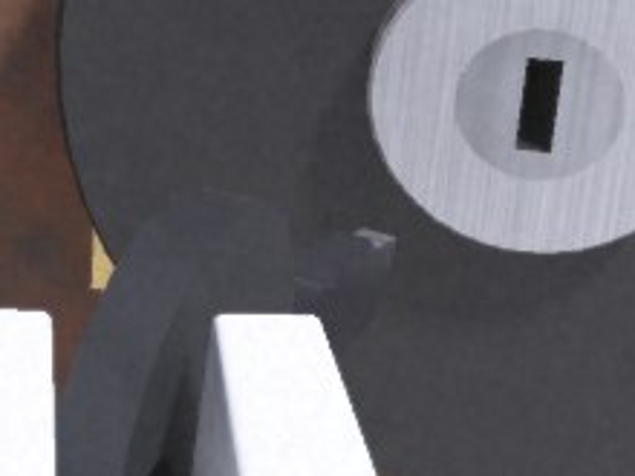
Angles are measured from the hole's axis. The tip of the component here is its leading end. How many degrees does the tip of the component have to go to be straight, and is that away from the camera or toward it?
16.2°, toward the camera

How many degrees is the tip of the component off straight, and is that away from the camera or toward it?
16.2°, away from the camera

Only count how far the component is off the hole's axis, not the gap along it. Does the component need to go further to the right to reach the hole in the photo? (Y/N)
Y

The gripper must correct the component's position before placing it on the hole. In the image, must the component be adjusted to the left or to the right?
To the right

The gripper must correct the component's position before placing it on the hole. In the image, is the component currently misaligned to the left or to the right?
To the left

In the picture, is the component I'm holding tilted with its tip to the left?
No
